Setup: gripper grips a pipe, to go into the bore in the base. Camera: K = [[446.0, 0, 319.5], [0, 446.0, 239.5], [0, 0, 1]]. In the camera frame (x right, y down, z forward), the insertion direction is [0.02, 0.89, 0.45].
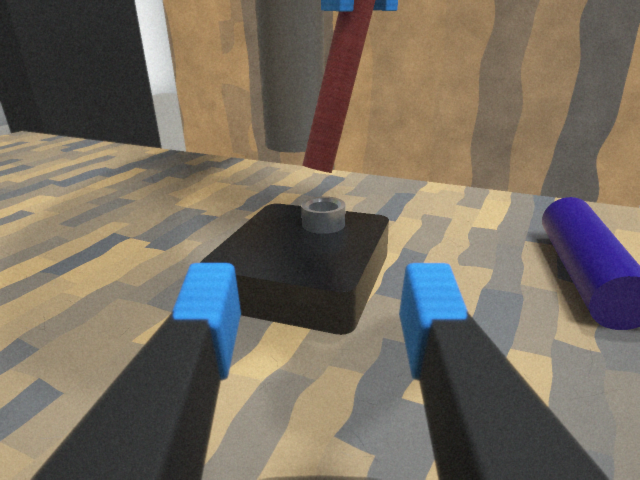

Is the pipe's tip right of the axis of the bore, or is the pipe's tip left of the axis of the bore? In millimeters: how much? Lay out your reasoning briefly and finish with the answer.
Tip at (317, 169), bore at (323, 204)
Gap along the axis ≈ 20.6 mm
Pushed straight in, it lands at (317, 201)
Its miss has a component of 5.3 px left
Scale that way ≈ 1.67 px/mm
Offset = 5.3 / 1.67 = 3.2 mm
Answer: 3.2 mm left

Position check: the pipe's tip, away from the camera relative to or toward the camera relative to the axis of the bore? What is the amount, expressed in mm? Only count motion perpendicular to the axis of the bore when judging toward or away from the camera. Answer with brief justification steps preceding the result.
Tip at (317, 169), bore at (323, 204)
Gap along the axis ≈ 20.6 mm
Pushed straight in, it lands at (317, 201)
Its miss has a component of 2.6 px away from the camera
Scale that way ≈ 0.62 px/mm
Offset = 2.6 / 0.62 = 4.2 mm
Answer: 4.2 mm away

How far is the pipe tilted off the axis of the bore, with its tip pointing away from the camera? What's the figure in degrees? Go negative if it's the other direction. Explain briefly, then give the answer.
If it were straight, the pipe would be seen about 73° from end-on
It's seen about 86° from end-on
Its upper end leans 86 - 73 = 13° away from the camera, so its tip points toward the camera
Answer: -13

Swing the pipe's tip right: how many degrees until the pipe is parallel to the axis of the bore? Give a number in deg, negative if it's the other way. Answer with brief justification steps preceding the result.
Tip at (317, 169)
50 mm back along its center line: (338, 81)
If it were straight, that would be at (314, 78)
The difference has a component of 24.1 px right
At about 1.83 px/mm, that's 24.1 / 1.83 = 13.2 mm
Its upper end leans asin(13.2 / 50) = 15° that way, so its tip points left
Answer: 15

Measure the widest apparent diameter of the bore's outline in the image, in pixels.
30

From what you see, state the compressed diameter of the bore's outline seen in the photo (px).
11

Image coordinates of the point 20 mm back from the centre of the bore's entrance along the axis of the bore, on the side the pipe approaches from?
(322, 172)

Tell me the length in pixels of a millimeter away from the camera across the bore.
0.6

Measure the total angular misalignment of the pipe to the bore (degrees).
20
